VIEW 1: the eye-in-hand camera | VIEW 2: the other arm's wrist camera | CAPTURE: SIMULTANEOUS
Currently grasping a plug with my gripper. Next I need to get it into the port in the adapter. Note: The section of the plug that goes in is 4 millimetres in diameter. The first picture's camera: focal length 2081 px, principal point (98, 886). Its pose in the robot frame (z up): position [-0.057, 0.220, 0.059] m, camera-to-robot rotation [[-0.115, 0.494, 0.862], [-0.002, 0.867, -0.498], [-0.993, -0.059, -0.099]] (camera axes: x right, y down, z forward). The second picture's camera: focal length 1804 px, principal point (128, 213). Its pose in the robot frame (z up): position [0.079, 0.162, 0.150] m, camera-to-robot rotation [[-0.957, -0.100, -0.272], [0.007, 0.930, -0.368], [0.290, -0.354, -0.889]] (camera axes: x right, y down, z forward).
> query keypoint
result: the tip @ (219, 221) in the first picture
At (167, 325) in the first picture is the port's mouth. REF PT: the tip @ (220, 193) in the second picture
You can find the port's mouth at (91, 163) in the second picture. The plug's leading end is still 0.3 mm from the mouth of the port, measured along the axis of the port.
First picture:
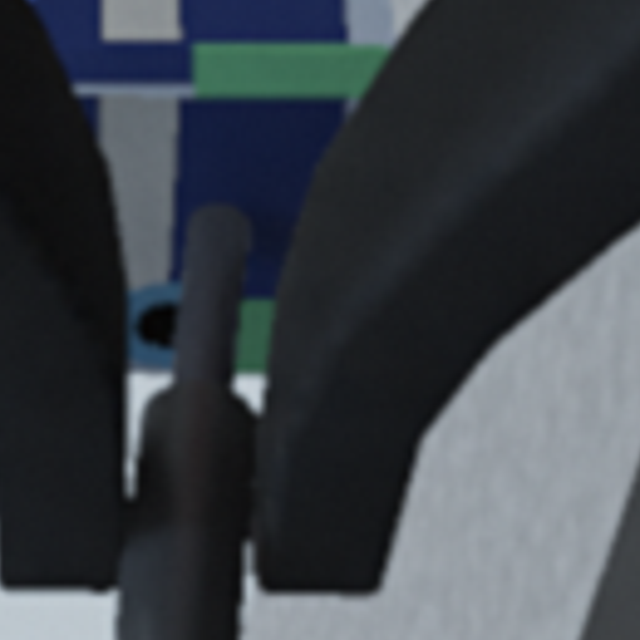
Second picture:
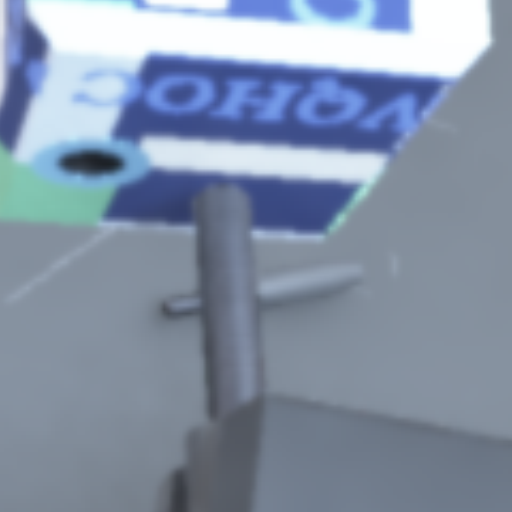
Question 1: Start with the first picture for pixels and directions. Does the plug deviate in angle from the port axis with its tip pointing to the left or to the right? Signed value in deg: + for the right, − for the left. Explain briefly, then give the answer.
Tip at (219, 221)
30 mm back along its center line: (183, 575)
If it were straight, that would be at (232, 586)
The difference has a component of 48.7 px to the left
At about 17.17 px/mm, that's 48.7 / 17.17 = 2.8 mm
Its rear end leans asin(2.8 / 30) = 5° that way, so its tip points to the right
Final answer: +5
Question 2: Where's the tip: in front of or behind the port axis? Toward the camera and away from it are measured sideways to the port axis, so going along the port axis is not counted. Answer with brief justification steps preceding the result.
The first picture: tip at (219, 221), port at (167, 325)
The second picture: tip at (220, 193), port at (91, 163)
Let g be the gap along the axis, d the offset away from the first picture's camera, and s the offset to the right in the first picture
s ≈ 3.7 mm
In the first picture it looks -6.5 mm out along the axis: 0.71 g + 0.7 d - 0.01 s = -6.5
In the second picture it looks 9.1 mm across the axis (right is positive): -0.99 d - 0.1 s = 9.1
Solving: g = 0.3 mm, d = -9.6 mm
Final answer: In front
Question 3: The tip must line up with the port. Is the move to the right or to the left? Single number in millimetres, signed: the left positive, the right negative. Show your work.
Tip at (219, 221), port at (167, 325)
Gap along the axis ≈ 0.3 mm
Pushed straight in, it lands at (219, 218)
Its miss has a component of 54.2 px to the right
Scale that way ≈ 14.79 px/mm
Offset = 54.2 / 14.79 = 3.7 mm
Final answer: +3.7
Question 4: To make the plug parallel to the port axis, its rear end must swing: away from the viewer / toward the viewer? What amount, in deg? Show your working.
If it were straight, the plug would be seen about 43° from end-on
It's seen about 41° from end-on
Its rear end leans 43 - 41 = 2° toward the viewer, so its tip points away from the viewer
Final answer: 2° away
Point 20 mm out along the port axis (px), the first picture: (171, 552)
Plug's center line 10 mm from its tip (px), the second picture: (231, 324)
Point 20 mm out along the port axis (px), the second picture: (90, 451)
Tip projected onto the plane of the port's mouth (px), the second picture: (220, 189)
